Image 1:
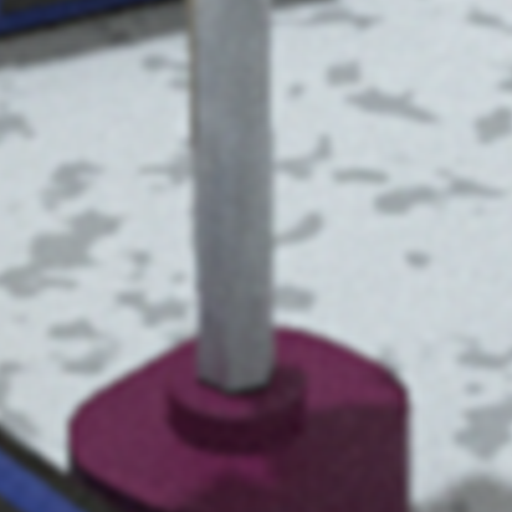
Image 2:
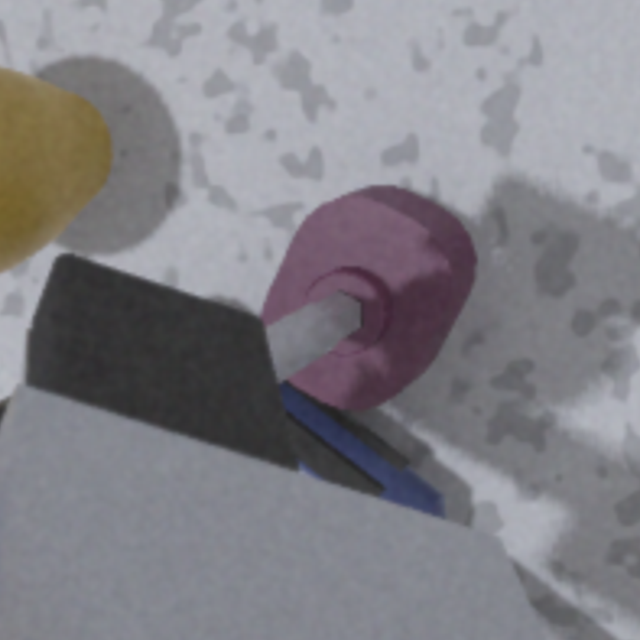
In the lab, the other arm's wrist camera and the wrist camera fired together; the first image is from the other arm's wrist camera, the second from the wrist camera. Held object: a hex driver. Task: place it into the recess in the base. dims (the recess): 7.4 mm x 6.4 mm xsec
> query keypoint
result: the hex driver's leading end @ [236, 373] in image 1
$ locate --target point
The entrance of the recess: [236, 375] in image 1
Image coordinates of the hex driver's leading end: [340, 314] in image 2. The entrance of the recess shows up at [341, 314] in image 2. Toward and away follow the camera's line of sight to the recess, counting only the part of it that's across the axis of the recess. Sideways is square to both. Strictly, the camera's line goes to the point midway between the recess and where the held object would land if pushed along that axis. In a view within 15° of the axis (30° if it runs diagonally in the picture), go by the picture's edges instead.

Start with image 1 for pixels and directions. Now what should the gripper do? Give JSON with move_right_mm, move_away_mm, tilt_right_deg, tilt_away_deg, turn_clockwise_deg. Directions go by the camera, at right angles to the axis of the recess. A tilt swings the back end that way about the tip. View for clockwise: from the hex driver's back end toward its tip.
{"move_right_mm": 0.0, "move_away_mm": 0.0, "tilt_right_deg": 0, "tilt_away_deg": 0, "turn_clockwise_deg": 0}
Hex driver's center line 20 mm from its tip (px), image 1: [232, 178]
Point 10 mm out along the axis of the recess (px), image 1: [234, 278]
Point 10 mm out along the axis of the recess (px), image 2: [317, 328]
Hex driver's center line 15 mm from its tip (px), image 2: [304, 336]
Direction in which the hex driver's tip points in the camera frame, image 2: [0.49, -0.29, 0.82]
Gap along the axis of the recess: 0 mm
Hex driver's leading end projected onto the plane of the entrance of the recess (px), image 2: [341, 314]
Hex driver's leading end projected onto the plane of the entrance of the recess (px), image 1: [236, 374]
